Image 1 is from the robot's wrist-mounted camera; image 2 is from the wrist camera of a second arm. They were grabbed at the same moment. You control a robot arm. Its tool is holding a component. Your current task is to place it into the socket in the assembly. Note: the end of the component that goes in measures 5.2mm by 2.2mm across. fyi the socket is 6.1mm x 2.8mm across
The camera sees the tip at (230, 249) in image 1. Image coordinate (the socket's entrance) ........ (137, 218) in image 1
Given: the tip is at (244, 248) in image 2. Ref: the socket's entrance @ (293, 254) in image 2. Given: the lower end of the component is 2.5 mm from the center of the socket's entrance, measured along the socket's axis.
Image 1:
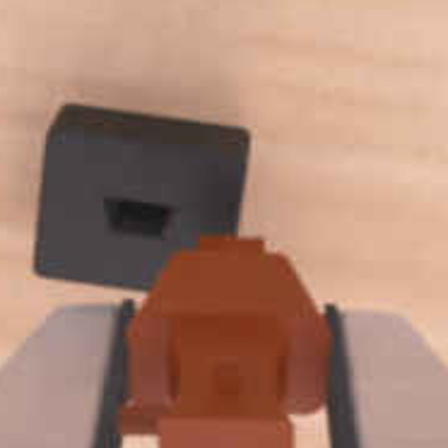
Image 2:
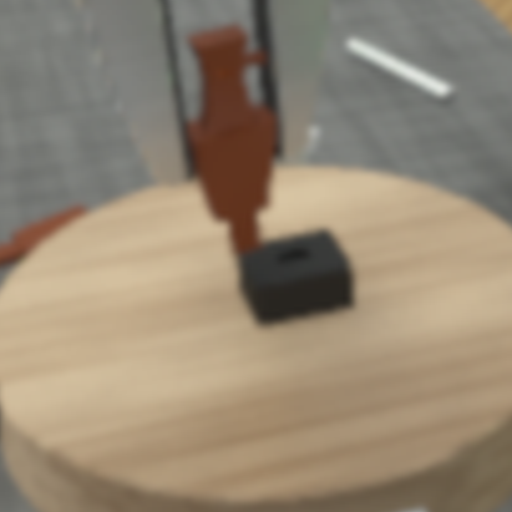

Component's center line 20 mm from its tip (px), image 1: (228, 353)
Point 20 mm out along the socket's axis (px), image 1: (109, 314)
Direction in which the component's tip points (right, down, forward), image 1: [0.03, -0.36, 0.93]
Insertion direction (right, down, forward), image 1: [0.07, -0.35, 0.93]
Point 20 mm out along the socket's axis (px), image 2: (286, 140)
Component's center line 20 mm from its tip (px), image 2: (229, 132)
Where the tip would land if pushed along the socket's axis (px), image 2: (245, 262)
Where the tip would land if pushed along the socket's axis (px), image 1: (232, 238)

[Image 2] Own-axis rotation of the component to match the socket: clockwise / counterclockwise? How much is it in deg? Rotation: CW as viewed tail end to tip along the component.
Clockwise, 7°

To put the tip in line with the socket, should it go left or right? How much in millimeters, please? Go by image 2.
Right, 7.5 mm

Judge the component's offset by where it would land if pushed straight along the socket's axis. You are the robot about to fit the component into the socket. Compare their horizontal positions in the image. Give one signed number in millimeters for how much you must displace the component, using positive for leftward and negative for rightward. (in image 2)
-7.5 mm

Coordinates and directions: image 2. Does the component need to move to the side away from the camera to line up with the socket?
Yes

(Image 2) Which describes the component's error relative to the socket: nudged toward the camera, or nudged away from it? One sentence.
It's nudged toward the camera.

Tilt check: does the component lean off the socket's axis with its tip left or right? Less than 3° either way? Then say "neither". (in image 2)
neither

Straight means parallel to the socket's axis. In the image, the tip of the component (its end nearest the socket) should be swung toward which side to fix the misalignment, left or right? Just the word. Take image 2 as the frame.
left

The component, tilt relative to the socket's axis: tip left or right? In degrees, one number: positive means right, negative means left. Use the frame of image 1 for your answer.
-2

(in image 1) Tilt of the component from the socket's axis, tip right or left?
Left
